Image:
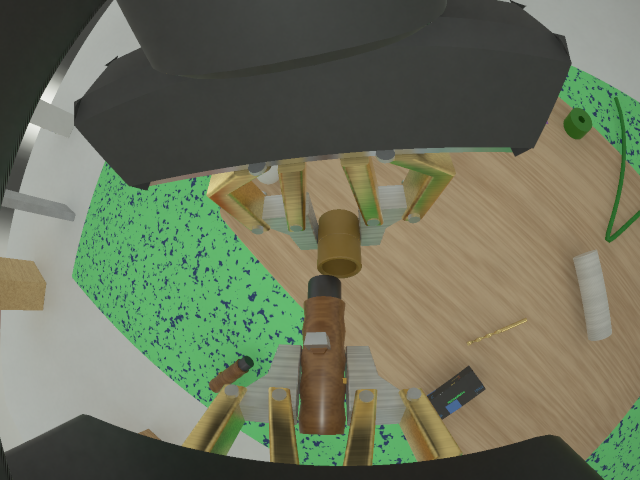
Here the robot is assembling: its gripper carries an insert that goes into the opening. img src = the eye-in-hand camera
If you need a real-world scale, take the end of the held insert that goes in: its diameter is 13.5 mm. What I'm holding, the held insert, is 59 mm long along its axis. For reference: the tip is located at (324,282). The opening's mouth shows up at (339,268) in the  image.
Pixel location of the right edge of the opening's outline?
(356,268)

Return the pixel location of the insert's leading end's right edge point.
(340,282)

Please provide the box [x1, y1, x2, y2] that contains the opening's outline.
[322, 259, 356, 276]

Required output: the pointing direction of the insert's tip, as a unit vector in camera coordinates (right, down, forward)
[0.02, -0.82, 0.57]

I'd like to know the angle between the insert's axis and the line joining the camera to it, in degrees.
63°

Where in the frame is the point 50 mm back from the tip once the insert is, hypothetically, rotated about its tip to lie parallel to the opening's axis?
(322,408)

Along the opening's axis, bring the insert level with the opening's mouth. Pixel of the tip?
(324,273)

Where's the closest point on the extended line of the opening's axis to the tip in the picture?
(339,277)

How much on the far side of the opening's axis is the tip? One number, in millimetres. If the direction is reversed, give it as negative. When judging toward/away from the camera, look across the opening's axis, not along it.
4.1

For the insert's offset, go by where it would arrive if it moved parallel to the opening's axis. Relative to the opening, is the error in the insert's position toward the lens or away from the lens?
Away from the lens

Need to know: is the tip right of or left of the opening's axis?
Left
